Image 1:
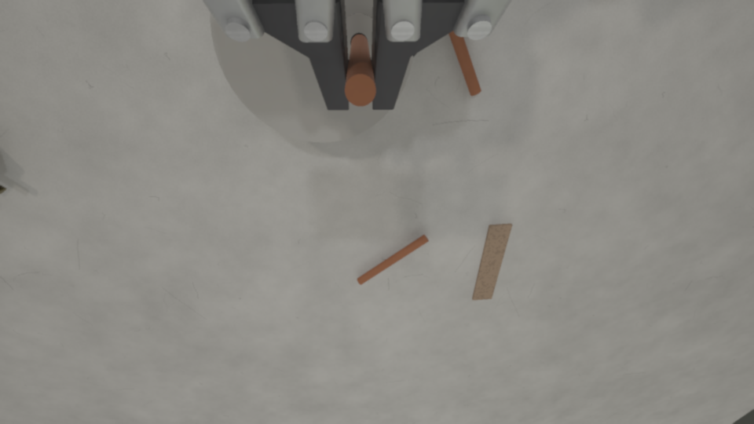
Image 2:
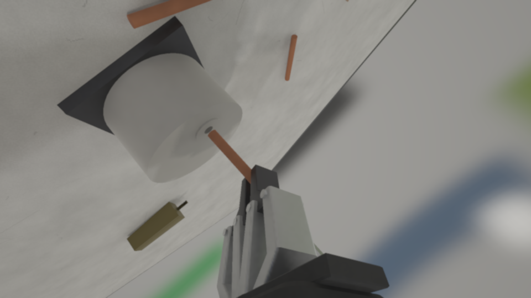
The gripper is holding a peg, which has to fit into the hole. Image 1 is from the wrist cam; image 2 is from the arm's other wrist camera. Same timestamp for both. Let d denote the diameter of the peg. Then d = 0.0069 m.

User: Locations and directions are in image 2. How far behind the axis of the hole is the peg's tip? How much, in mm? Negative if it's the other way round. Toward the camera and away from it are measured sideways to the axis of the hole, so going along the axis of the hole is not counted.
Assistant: -0.1
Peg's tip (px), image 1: [359, 44]
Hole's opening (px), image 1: [359, 42]
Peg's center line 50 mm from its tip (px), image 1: [360, 70]
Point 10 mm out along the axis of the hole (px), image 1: [359, 46]
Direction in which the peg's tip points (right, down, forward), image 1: [-0.02, -0.59, 0.81]
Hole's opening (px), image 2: [208, 130]
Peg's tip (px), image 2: [211, 133]
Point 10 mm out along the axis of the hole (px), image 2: [217, 140]
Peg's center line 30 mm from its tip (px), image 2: [240, 164]
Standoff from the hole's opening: 3.4 mm
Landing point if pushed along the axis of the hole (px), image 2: [208, 129]
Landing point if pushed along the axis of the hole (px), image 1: [359, 42]
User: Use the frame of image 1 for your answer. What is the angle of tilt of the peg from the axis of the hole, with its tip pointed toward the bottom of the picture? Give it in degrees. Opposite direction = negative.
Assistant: 0.0
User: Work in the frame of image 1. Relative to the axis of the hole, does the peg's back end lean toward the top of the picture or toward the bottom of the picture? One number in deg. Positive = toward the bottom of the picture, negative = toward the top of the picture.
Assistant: 0.0
